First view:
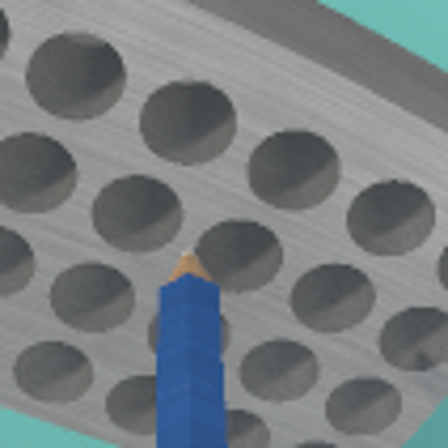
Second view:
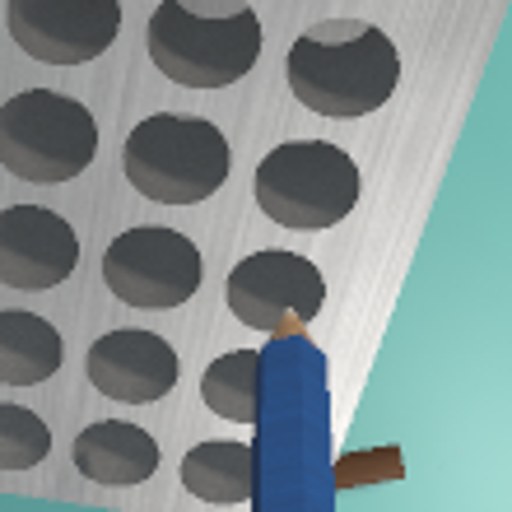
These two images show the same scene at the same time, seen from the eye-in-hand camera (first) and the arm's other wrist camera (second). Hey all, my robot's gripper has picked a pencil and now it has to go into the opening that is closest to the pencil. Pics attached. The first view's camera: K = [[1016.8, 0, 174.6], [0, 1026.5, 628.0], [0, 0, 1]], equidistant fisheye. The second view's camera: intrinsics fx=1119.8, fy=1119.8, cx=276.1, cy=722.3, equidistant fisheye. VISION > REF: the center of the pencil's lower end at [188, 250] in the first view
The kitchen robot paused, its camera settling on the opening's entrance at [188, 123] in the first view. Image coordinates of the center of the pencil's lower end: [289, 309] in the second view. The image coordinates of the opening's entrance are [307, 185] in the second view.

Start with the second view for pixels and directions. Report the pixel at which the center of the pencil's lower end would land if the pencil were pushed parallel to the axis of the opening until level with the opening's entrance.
[287, 189]

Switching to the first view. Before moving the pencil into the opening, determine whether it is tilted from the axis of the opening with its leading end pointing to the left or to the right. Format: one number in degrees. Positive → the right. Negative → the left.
0

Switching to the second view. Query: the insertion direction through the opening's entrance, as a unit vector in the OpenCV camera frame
[0.00, -0.80, 0.59]

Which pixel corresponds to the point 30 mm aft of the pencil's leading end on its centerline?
[291, 444]

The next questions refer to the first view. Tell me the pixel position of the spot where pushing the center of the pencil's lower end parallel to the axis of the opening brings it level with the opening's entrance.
[187, 139]

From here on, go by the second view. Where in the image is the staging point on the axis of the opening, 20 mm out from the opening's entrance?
[310, 242]

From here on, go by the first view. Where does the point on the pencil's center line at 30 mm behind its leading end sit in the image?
[191, 375]

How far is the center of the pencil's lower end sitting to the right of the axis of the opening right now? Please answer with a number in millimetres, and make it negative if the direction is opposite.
-0.1

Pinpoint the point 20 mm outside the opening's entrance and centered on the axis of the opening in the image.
[188, 174]

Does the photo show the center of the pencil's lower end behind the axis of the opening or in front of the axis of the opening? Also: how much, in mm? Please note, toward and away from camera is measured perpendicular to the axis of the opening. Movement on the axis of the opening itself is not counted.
Behind, 3.3 mm

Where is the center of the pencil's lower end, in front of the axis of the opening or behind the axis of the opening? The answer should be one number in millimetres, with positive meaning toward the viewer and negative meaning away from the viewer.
-3.3
